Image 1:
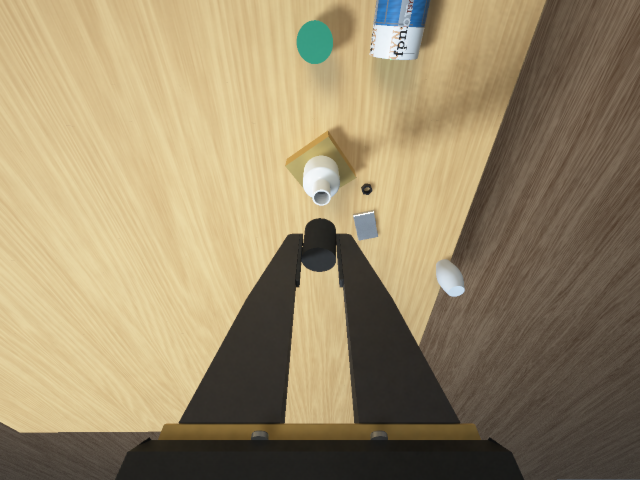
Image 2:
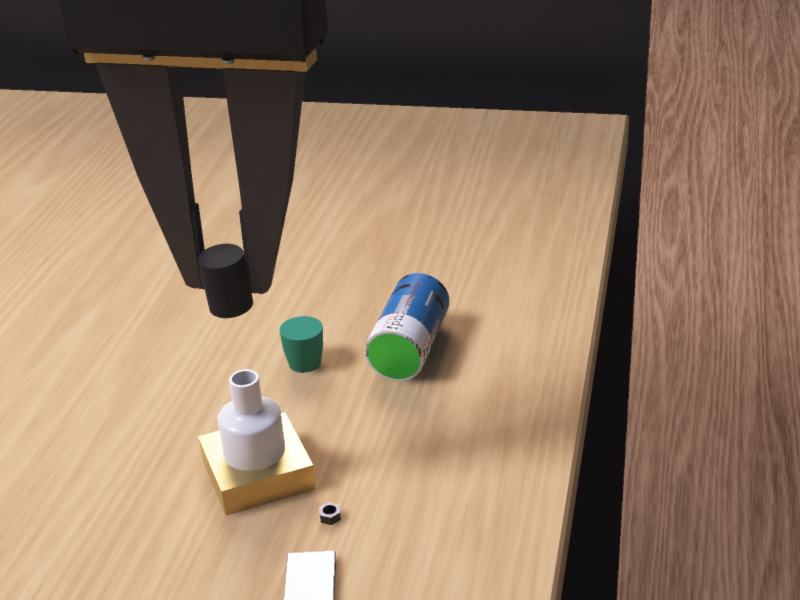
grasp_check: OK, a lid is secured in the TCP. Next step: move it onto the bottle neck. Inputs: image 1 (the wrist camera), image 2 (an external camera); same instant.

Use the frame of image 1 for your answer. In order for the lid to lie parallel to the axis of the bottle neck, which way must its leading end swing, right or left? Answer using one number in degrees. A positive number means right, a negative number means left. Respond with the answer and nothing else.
-2

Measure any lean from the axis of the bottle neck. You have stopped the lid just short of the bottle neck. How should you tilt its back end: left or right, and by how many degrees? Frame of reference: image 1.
Right, 2°

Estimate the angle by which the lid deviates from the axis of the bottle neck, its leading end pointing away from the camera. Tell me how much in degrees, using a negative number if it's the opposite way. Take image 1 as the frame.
-3

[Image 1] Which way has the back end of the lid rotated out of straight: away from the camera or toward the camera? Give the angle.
Away from the camera, 3°

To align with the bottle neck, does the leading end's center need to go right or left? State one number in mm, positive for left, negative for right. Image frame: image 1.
-1
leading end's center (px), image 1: [320, 230]
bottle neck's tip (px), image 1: [321, 197]
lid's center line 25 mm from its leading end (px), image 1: [318, 257]
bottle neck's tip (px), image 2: [243, 378]
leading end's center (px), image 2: [231, 305]
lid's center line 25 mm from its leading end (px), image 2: [221, 259]
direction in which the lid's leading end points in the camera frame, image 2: [0.10, 0.82, 0.57]
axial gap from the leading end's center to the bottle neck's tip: 41 mm
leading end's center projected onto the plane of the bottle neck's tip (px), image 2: [242, 377]
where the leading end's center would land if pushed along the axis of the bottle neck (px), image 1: [320, 197]
